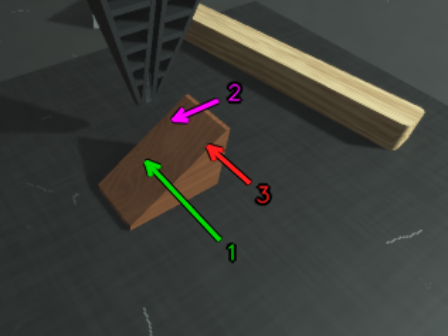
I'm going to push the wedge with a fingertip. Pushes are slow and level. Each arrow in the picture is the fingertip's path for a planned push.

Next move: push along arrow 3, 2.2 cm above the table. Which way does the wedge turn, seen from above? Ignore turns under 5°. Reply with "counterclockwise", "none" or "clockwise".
counterclockwise
